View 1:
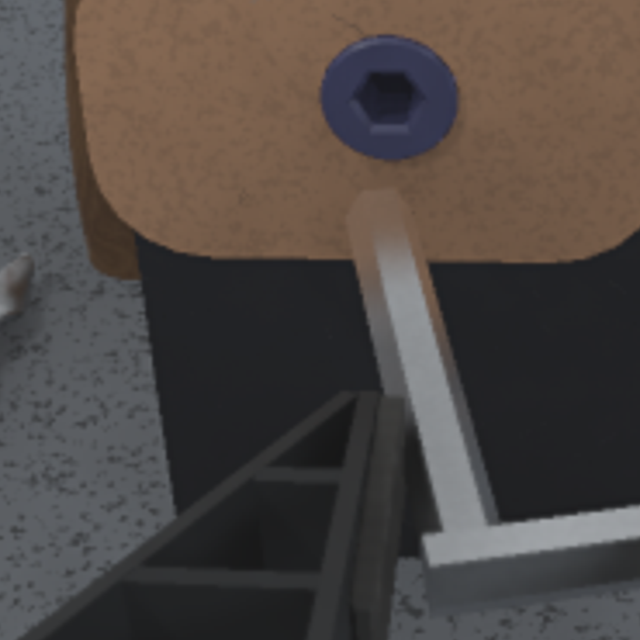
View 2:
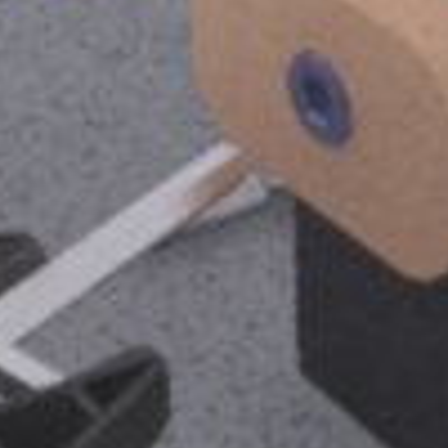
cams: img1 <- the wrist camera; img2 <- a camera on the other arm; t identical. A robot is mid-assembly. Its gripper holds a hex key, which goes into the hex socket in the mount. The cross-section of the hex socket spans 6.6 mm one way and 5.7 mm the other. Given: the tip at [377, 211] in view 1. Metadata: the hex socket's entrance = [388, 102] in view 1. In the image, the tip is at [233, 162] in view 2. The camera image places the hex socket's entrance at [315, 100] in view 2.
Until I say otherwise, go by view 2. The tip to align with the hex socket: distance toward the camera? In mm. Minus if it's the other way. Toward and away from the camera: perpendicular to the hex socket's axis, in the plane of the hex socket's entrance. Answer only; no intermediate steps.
2.5
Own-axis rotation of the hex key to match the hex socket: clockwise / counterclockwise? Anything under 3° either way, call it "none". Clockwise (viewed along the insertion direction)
none
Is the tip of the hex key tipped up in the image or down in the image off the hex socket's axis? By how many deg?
Up, 10°
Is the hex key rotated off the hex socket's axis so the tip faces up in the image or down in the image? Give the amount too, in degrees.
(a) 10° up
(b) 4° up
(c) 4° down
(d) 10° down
a
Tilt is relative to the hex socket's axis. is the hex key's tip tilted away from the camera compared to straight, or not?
yes
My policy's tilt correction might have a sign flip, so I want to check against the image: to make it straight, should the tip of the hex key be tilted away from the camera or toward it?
The tip should be tilted toward the camera.
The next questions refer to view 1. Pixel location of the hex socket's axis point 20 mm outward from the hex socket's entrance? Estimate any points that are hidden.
[368, 207]
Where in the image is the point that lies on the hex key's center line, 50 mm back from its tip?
[476, 596]
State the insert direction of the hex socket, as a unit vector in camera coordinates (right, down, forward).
[0.03, -0.58, 0.81]
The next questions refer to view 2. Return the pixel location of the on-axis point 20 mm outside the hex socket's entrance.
[194, 151]
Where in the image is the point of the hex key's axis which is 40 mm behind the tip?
[15, 317]
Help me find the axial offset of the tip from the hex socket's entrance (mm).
13.9 mm
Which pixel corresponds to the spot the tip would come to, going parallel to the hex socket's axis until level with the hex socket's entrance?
[316, 126]
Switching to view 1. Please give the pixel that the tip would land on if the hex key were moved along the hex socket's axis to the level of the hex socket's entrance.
[391, 139]
